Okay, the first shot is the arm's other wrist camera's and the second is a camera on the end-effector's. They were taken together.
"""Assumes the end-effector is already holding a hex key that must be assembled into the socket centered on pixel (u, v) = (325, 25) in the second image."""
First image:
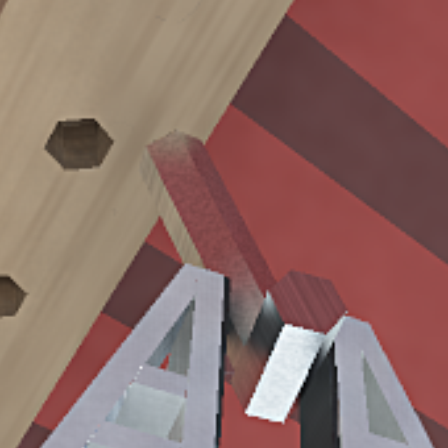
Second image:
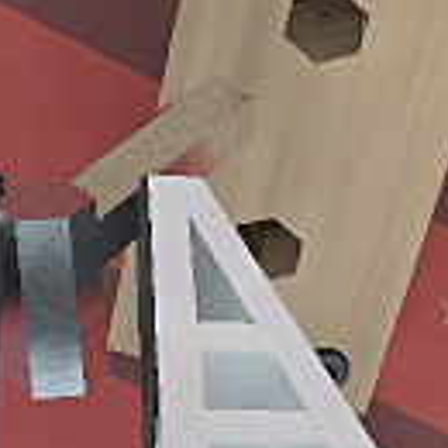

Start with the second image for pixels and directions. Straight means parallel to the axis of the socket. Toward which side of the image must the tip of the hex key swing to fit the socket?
Left

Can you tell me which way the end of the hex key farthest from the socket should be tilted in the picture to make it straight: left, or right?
Right

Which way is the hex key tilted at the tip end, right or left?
Right

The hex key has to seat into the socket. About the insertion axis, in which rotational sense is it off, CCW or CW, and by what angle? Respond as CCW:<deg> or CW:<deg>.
CCW:17.2

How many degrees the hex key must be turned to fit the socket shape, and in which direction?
17.2° clockwise

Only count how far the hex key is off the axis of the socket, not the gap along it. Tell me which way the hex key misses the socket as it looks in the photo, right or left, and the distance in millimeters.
Left, 8.0 millimeters

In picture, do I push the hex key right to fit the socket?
Yes

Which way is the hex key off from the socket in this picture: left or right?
left

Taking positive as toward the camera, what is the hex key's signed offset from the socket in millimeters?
-7.5 mm

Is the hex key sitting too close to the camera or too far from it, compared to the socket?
Too far

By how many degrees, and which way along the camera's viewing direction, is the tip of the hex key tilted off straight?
4.5° away from the camera

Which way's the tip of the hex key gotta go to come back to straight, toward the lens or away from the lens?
Toward

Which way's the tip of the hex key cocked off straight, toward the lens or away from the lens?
Away
